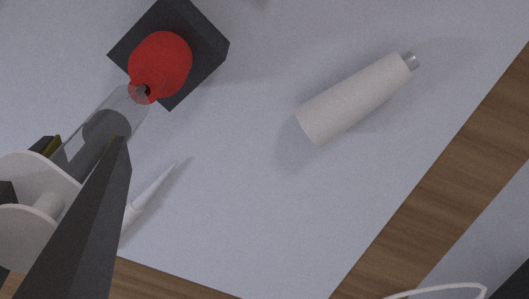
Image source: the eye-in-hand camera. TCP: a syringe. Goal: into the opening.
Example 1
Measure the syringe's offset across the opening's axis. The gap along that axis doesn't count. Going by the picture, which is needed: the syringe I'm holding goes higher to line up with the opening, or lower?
lower
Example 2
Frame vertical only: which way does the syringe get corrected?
Toward the bottom
